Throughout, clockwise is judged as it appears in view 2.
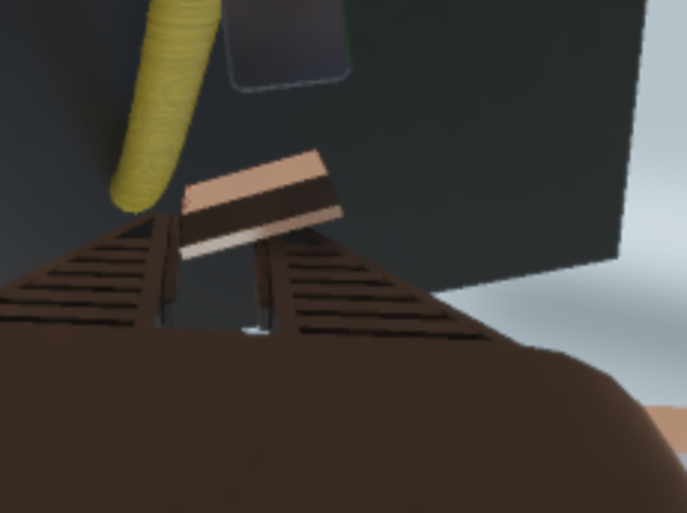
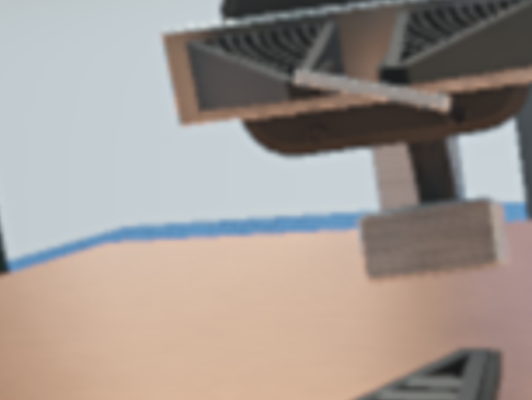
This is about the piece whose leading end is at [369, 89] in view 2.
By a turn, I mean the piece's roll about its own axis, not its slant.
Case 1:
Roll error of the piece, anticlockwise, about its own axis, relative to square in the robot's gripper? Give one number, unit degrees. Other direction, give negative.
-18
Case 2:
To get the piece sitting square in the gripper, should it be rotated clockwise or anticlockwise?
Anticlockwise
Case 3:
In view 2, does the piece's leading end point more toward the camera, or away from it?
Toward
